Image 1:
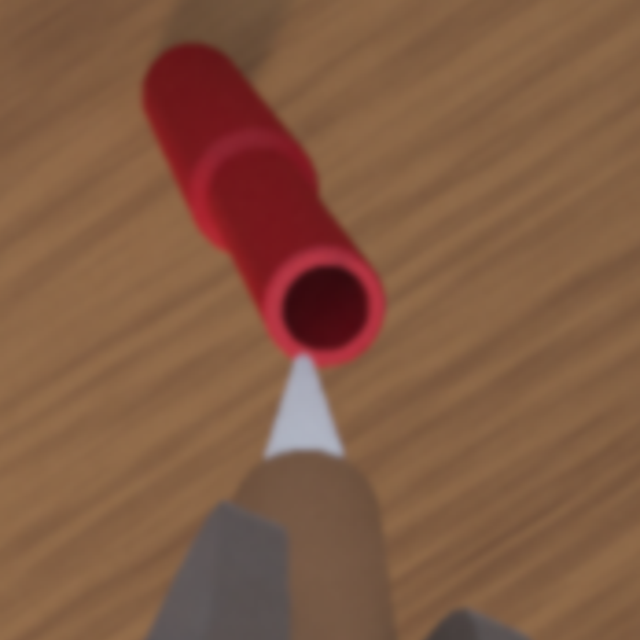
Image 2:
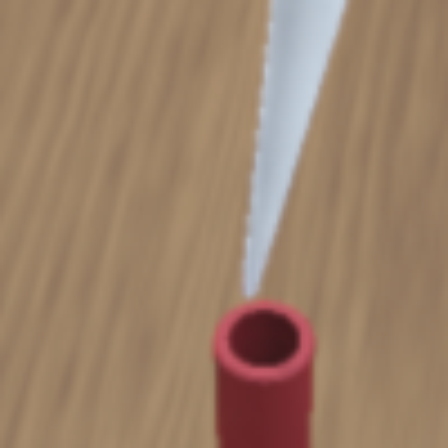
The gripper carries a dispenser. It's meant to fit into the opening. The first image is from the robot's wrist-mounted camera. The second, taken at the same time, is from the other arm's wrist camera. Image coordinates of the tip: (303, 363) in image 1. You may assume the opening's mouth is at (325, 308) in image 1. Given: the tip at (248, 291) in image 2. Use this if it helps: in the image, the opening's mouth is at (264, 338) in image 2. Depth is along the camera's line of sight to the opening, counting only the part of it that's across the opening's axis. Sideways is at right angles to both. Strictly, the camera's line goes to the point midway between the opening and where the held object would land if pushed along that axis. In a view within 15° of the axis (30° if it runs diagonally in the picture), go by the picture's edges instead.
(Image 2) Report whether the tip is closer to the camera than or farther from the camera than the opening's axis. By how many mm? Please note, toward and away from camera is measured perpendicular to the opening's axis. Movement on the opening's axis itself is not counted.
farther, 4 mm
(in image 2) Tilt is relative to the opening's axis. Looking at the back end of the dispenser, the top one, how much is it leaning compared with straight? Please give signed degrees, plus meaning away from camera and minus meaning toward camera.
+4°
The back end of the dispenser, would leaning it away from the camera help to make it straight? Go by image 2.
No
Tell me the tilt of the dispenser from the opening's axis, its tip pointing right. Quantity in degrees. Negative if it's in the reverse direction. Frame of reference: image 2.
-8
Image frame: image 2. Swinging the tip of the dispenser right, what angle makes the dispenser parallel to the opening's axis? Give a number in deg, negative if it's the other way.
8
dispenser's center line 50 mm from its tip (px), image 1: (305, 538)
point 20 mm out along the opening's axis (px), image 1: (366, 373)
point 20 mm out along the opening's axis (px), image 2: (264, 212)
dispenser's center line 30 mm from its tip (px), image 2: (292, 77)
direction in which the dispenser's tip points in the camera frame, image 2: [-0.13, 0.57, 0.81]
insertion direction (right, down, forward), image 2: [0.01, 0.52, 0.85]
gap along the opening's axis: 2 mm
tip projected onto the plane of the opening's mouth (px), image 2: (248, 305)
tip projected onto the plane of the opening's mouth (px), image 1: (299, 356)
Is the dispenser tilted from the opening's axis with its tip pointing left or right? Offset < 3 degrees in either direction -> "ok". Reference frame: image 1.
right
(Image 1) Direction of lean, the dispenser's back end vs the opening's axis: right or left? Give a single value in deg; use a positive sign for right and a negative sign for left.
-5
